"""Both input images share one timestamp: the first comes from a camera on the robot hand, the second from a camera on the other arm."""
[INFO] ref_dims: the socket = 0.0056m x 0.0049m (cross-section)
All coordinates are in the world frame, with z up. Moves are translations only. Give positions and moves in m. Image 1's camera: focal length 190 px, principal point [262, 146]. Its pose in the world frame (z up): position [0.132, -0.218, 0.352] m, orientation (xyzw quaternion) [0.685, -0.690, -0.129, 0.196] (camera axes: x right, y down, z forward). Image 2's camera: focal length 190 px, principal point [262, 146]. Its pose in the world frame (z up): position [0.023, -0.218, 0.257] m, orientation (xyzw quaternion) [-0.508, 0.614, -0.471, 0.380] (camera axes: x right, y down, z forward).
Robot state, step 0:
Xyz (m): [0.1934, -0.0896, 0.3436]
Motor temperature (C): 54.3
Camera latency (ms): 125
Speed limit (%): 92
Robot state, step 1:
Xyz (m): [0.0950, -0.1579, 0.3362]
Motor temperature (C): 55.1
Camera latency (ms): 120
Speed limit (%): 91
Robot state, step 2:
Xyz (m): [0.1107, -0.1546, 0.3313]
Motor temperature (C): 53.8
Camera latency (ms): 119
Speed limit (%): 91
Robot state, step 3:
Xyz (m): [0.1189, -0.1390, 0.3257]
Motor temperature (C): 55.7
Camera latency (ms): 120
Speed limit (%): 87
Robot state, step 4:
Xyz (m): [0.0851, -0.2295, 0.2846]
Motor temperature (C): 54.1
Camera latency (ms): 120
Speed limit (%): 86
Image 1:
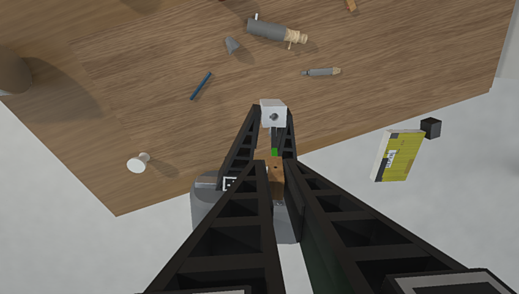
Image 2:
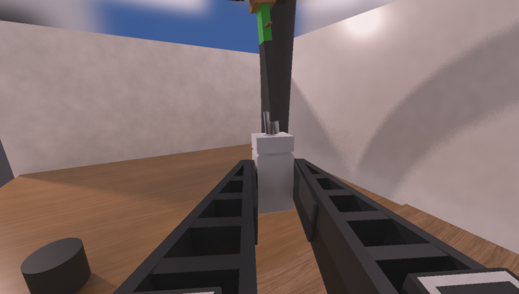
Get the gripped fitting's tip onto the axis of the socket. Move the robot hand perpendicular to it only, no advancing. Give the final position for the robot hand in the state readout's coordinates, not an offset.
[0.0923, -0.2305, 0.2841]
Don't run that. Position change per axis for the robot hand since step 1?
[-0.0099, -0.0716, -0.0516]
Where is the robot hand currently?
[0.0851, -0.2295, 0.2846]
